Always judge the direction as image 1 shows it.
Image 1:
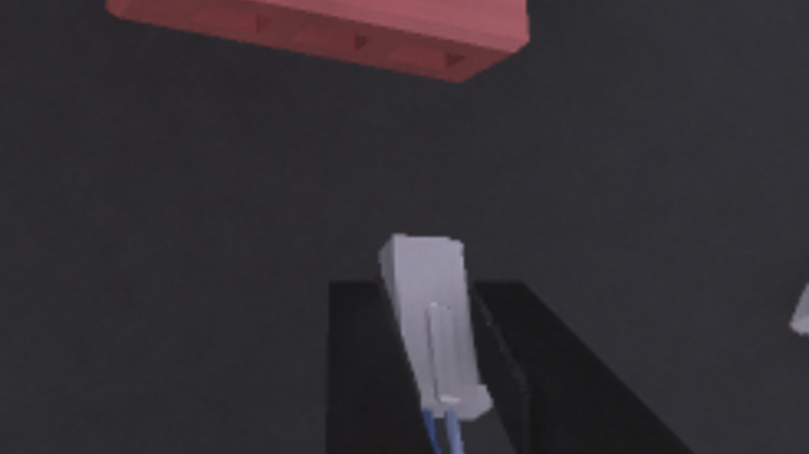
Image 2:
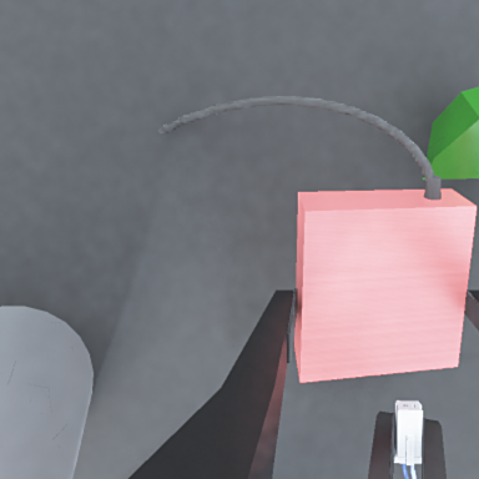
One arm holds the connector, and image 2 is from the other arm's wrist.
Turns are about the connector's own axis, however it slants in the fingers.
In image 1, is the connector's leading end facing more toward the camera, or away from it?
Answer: away
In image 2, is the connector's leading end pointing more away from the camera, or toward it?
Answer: toward
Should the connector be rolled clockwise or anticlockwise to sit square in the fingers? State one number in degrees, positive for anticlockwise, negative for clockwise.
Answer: 12
